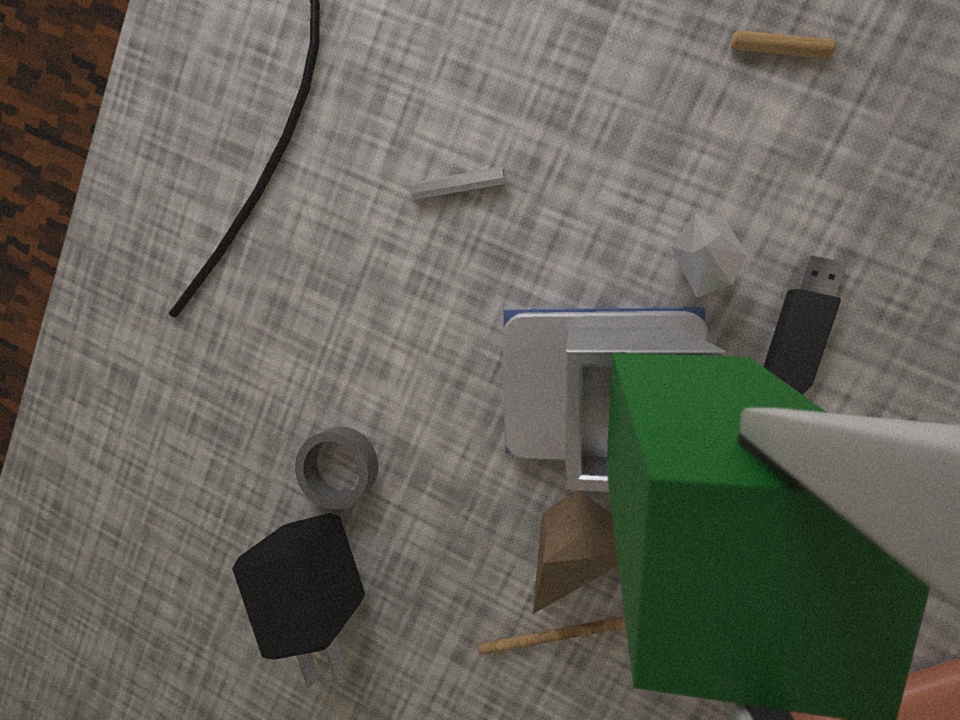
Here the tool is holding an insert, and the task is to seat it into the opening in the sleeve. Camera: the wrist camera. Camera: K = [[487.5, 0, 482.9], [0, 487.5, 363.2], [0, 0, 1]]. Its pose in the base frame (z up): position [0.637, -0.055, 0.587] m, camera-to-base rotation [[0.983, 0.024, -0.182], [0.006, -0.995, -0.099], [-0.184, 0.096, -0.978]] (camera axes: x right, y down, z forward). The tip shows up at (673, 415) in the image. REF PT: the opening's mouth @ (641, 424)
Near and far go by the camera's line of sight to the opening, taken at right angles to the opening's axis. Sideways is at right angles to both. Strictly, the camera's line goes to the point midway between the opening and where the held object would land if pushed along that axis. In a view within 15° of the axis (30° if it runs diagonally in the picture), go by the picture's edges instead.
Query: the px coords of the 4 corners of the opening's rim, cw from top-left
(582, 366), (706, 367), (700, 482), (581, 476)
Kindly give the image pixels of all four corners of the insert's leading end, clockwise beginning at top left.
(612, 353), (748, 356), (733, 477), (606, 468)
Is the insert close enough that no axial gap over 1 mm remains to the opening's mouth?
No
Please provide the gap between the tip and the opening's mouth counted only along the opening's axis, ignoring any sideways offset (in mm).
8 mm
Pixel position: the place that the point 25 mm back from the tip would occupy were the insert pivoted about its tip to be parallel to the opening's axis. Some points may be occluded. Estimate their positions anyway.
(700, 453)
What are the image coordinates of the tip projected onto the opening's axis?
(645, 433)
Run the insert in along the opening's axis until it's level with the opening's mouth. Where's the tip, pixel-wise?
(667, 407)
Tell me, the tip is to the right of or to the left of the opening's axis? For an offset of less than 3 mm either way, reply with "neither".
Right
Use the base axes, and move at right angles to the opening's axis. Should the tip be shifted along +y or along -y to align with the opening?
-y
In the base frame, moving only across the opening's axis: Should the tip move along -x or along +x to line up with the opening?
-x
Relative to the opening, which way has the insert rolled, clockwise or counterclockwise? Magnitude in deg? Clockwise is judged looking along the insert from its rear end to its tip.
Clockwise, 1°
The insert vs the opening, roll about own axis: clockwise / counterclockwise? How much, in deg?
Clockwise, 1°
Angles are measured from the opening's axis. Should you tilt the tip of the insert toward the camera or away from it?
away
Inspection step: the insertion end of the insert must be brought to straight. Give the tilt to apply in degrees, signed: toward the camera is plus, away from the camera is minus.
-4°
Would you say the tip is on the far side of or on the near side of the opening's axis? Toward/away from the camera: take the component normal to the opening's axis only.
Near side
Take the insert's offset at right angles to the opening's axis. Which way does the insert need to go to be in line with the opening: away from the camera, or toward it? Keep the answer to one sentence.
It needs to go away from the camera.
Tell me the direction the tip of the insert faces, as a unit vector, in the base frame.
[0.00, 0.16, -0.99]
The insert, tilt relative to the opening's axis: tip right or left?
Right
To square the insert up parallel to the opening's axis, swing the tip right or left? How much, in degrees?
Left, 2°
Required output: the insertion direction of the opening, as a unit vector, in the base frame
[0.00, 0.08, -1.00]
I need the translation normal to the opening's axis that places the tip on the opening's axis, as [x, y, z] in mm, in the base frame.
[-6.0, -4.7, -0.4]
